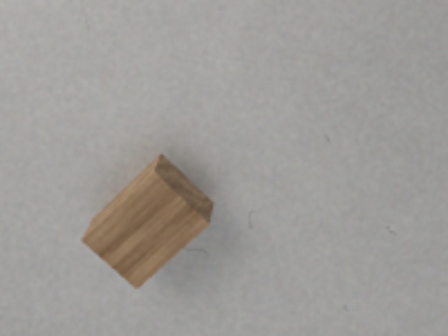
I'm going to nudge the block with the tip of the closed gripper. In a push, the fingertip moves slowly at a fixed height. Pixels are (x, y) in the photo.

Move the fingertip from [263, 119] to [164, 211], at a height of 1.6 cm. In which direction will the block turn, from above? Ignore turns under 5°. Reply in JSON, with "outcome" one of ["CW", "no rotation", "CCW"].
{"outcome": "no rotation"}
